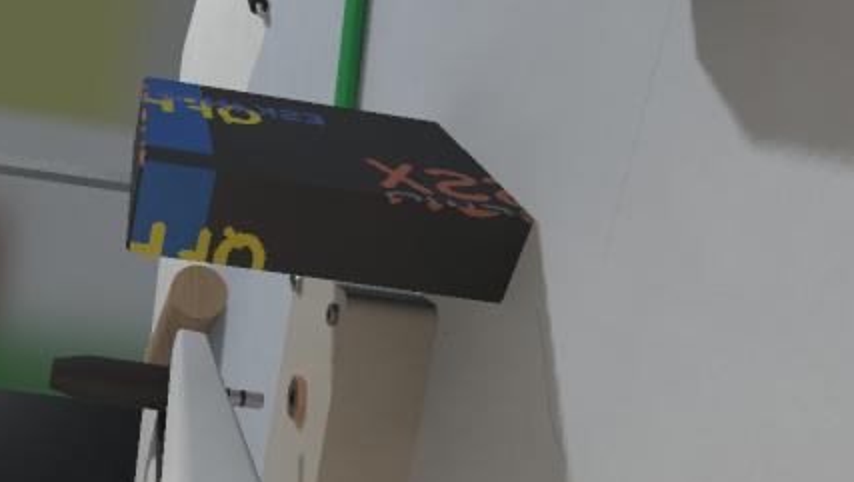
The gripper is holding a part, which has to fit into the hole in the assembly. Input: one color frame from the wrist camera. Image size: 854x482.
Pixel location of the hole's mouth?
(292, 397)

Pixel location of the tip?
(262, 401)

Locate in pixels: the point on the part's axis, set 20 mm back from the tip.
(171, 389)

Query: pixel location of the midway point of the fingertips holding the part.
(177, 380)

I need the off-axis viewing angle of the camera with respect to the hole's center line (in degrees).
75°

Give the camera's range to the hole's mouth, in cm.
17.8 cm

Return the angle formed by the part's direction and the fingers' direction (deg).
89°

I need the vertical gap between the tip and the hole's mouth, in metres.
0.0070 m

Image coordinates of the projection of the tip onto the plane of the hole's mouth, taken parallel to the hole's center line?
(294, 405)

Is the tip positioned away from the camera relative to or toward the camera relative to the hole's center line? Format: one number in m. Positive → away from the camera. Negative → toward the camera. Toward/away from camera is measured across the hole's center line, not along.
-0.0022

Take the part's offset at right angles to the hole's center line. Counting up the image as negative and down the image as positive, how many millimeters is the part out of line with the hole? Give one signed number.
+1.6 mm

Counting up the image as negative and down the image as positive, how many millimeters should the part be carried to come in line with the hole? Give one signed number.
-1.6 mm
